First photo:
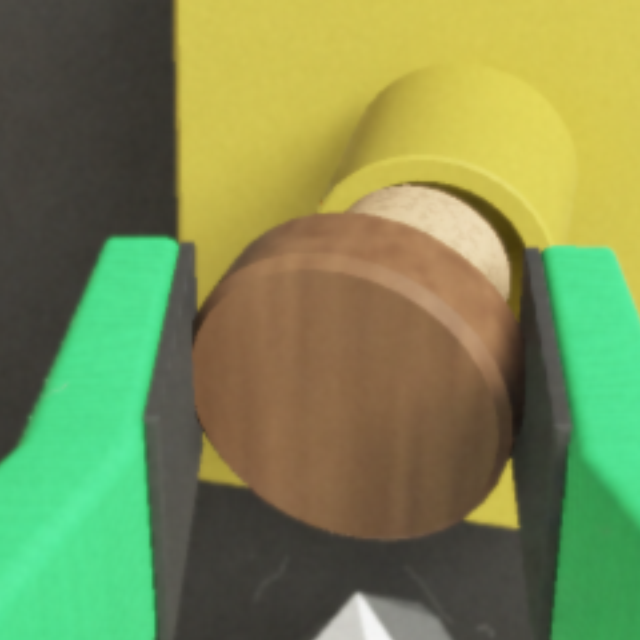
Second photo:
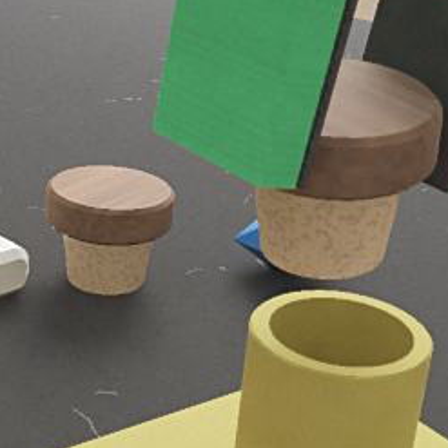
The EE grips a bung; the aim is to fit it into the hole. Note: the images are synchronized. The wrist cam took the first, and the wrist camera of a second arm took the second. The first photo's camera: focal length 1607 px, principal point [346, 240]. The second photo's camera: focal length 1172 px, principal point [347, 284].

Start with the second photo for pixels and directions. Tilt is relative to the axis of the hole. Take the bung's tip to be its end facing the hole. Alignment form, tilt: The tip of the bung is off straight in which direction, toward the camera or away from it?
The tip is off straight by 6.8° away from the camera.
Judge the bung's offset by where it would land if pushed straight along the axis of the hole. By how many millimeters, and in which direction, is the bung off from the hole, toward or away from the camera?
4.7 mm away from the camera
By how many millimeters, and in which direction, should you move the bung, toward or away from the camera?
4.7 mm toward the camera
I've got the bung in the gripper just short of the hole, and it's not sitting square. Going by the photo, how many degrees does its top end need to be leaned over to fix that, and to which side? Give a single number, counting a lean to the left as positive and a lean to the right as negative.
-3.1°
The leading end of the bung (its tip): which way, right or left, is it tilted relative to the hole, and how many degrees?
Right, 3.1°
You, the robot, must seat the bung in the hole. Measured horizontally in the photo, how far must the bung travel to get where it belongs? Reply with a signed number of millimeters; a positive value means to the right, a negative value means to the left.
+4.7 mm
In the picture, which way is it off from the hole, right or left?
left
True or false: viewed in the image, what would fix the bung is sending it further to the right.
True
